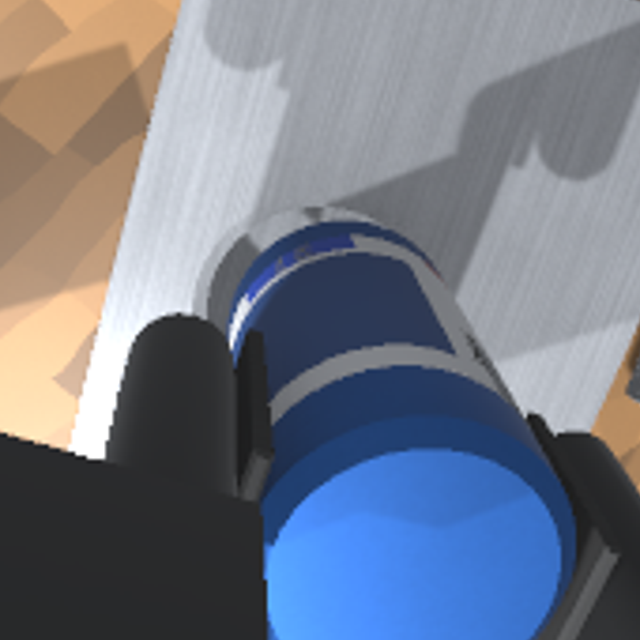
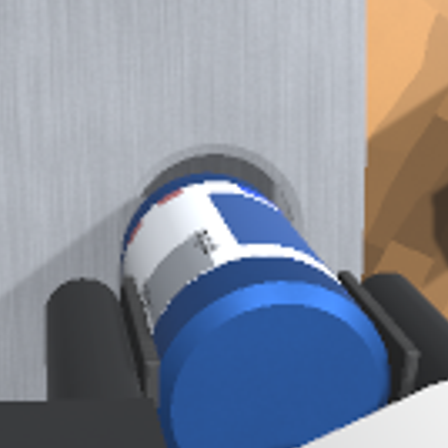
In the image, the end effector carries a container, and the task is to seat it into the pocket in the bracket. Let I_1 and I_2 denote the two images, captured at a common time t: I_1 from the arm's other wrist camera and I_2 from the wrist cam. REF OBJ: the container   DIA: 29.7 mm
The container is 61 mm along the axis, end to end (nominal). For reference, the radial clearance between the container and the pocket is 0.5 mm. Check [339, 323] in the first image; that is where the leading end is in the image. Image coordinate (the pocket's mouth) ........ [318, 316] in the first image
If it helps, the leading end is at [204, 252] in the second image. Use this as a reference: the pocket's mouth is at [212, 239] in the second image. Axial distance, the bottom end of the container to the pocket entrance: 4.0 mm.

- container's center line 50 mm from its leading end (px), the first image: [396, 516]
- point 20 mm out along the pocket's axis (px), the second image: [234, 269]
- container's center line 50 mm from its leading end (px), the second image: [259, 367]
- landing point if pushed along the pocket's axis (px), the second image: [200, 247]
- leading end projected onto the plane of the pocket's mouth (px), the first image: [337, 311]

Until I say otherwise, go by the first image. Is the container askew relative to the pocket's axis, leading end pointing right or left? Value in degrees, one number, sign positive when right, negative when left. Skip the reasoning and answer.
-2

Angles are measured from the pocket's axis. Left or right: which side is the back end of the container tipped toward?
Right

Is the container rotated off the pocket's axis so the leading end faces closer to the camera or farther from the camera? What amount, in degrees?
farther, 2°

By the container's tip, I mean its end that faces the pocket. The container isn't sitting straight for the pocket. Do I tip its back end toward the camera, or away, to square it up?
Away
